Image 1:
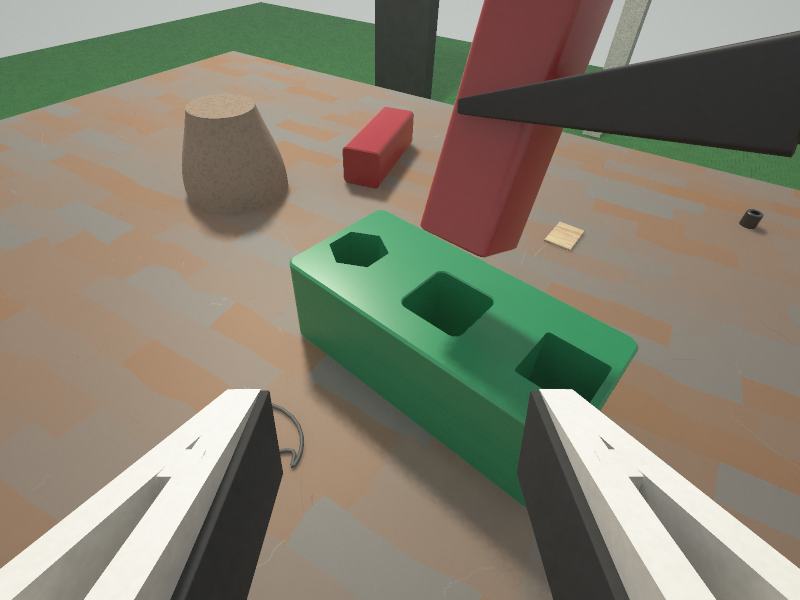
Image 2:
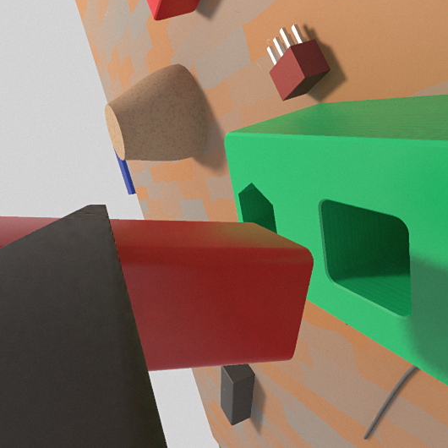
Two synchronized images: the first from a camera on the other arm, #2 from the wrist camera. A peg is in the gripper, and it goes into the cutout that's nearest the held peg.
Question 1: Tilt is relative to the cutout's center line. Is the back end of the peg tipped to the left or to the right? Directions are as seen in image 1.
right
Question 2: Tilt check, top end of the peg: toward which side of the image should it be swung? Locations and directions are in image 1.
Left
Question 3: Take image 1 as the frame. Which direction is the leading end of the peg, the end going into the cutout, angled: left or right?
left
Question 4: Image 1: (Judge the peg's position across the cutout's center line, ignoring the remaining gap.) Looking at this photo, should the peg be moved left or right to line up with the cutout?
It should be moved left.
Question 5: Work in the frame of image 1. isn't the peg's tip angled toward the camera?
yes
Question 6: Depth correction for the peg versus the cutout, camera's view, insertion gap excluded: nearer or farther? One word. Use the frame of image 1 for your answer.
nearer
